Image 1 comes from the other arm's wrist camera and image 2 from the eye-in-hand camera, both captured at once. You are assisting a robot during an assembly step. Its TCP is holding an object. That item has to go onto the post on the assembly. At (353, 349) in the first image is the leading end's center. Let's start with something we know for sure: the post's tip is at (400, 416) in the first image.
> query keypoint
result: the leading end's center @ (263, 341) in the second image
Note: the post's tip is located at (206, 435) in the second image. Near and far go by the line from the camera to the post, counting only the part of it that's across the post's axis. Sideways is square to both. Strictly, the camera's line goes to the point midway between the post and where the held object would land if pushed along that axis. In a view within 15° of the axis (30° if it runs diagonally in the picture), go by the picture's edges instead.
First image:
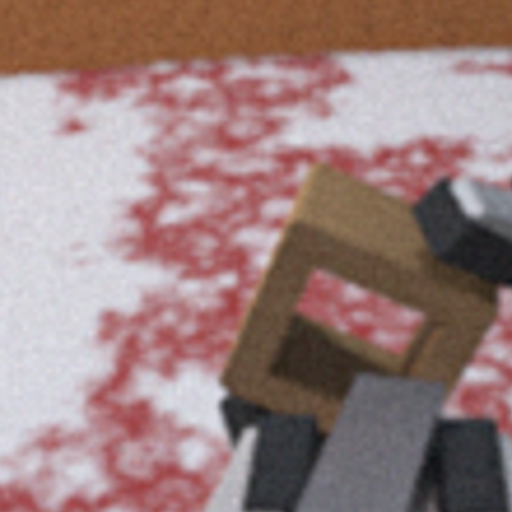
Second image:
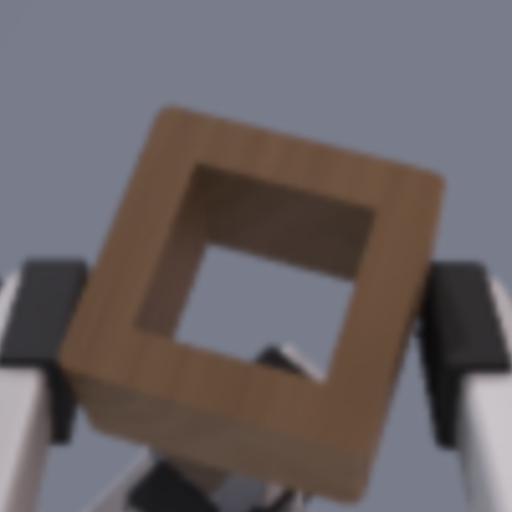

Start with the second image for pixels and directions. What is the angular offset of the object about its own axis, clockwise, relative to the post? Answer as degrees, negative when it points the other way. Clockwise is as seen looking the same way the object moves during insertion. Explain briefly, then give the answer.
Across its leading end, its midline runs from (132, 304) to (399, 378)
Matched to the post, that would run from (161, 259) to (372, 426)
So it's rolled about 24° counterclockwise
Final answer: -24

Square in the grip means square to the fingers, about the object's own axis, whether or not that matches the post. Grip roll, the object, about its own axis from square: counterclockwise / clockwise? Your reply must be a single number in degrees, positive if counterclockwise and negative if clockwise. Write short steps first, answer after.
Across its leading end, its midline runs from (132, 304) to (399, 378)
Square in the fingers, that would run from (123, 341) to (404, 339)
So it's rolled about 17° clockwise
Final answer: -17

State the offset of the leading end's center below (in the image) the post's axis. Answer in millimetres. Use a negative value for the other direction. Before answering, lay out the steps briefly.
Leading end at (263, 341), post at (206, 435)
Gap along the axis ≈ 18.4 mm
Pushed straight on, it lands at (262, 379)
Its miss has a component of 56.9 px up in the image
Scale that way ≈ 7.9 px/mm
Offset = 56.9 / 7.9 = 7.2 mm
Final answer: -7.2

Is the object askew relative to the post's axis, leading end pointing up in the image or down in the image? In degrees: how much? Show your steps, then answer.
Leading end at (263, 341)
10 mm back along its center line: (260, 303)
If it were straight, that would be at (264, 315)
The difference has a component of 12.5 px up in the image
At about 9.21 px/mm, that's 12.5 / 9.21 = 1.4 mm
Its tail end leans asin(1.4 / 10) = 8° that way, so its leading end points down in the image
Final answer: Down, 8°

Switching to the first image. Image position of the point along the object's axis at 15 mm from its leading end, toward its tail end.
(366, 295)

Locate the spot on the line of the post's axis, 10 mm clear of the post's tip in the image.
(413, 380)

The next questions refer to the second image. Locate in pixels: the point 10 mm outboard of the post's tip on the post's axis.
(203, 419)

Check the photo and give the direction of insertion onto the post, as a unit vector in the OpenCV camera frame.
[-0.04, 0.32, 0.95]

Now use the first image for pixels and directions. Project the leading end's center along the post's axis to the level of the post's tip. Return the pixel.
(323, 412)
